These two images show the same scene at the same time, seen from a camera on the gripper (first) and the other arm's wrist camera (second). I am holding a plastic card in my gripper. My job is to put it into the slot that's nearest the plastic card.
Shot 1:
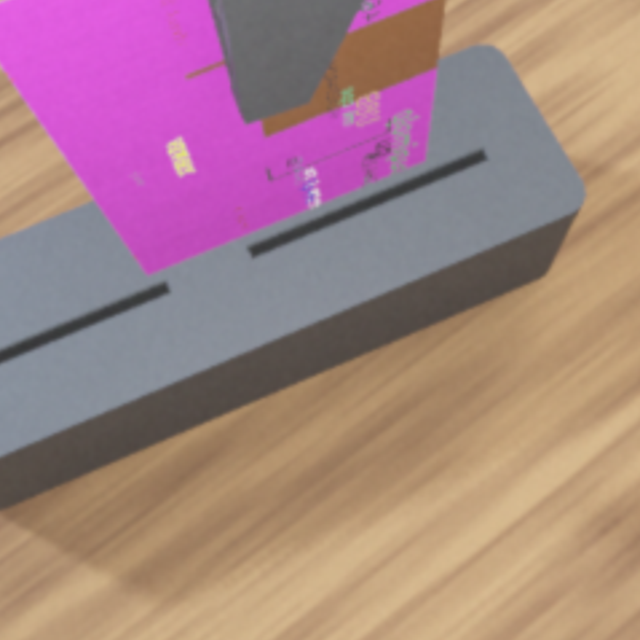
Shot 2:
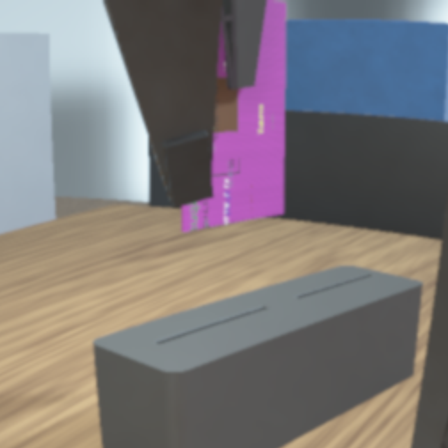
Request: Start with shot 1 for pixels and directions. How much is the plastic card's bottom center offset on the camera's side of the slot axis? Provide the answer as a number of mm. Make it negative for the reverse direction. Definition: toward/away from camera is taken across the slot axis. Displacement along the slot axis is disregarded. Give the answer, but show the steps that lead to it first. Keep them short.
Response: Shot 1: bottom at (287, 215), slot at (369, 202)
Shot 2: bottom at (235, 222), slot at (215, 323)
Let g be the gap along the axis, d the offset away from shot 1's camera, and s the offset to the right in shot 1
s ≈ -16.3 mm
In shot 1 it looks -2.3 mm out along the axis: 0.38 g + 0.92 d + 0.09 s = -2.3
In shot 2 it looks 38.2 mm out along the axis: 0.95 g - 0.28 d - 0.15 s = 38.2
Solving: g = 33.3 mm, d = -14.7 mm
So: 14.7
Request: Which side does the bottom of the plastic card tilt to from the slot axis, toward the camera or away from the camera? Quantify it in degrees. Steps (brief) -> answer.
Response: Bottom at (287, 215)
30 mm back along its center line: (271, 146)
If it were straight, that would be at (270, 143)
The difference has a component of 3.1 px toward the camera
At about 5.94 px/mm, that's 3.1 / 5.94 = 0.5 mm
Its rear end leans asin(0.5 / 30) = 1° that way, so its bottom points away from the camera
So: Away, 1 degree
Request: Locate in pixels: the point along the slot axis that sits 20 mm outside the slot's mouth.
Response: (368, 163)
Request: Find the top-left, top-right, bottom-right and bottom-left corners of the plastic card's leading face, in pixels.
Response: (153, 268), (416, 160), (418, 164), (154, 273)
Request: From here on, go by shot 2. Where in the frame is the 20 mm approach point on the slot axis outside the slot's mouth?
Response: (215, 269)
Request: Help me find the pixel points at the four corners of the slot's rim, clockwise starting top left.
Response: (154, 341), (263, 306), (268, 307), (159, 343)
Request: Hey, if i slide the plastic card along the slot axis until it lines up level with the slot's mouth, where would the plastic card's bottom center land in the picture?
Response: (235, 306)
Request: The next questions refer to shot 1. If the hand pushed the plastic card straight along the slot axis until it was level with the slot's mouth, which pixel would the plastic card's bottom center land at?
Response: (300, 274)
